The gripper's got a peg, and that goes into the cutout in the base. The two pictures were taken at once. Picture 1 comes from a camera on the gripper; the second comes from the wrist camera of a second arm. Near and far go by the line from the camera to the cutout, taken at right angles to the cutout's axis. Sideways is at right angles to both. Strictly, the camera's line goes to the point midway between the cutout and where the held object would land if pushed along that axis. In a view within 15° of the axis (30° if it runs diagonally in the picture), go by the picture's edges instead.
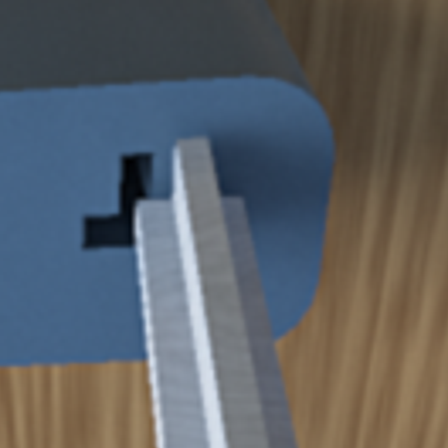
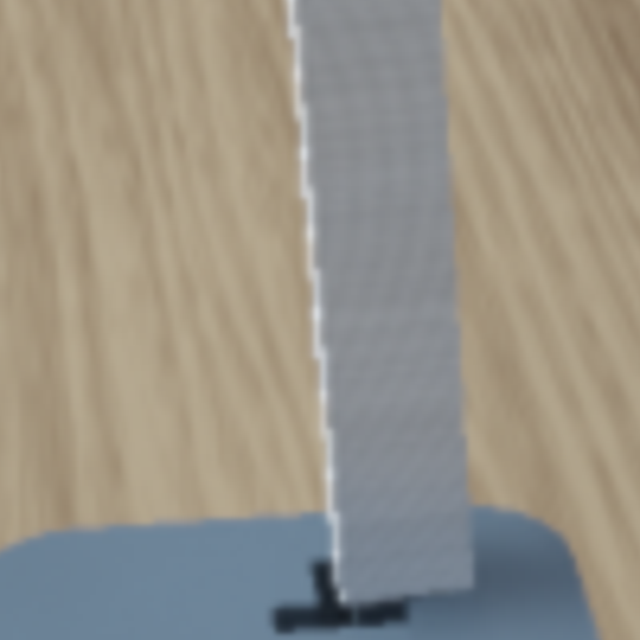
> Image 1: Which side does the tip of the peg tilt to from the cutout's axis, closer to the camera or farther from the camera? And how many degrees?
Closer, 1°

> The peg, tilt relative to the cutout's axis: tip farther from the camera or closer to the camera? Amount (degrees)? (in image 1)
Closer, 1°

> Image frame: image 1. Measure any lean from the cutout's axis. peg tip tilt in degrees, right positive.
4

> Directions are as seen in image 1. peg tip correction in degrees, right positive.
-4

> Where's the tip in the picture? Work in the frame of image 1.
x=189, y=181

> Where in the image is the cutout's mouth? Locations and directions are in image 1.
x=135, y=201

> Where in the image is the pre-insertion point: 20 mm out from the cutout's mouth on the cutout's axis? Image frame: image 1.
x=161, y=310

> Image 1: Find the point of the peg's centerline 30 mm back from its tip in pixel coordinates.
x=220, y=369

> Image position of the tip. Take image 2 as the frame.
x=399, y=567

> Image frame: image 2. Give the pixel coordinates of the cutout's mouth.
x=336, y=592

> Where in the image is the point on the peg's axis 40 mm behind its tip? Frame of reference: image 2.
x=366, y=86

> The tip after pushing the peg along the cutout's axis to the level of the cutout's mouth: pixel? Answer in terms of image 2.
x=399, y=574

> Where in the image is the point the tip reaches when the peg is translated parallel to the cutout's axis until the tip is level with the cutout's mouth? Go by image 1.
x=188, y=178

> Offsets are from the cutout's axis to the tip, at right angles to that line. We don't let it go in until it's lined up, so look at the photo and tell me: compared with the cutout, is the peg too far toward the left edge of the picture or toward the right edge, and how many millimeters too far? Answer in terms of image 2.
Toward the right edge, 4.7 mm

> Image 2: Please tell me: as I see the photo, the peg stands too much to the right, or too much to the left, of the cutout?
Too much to the right
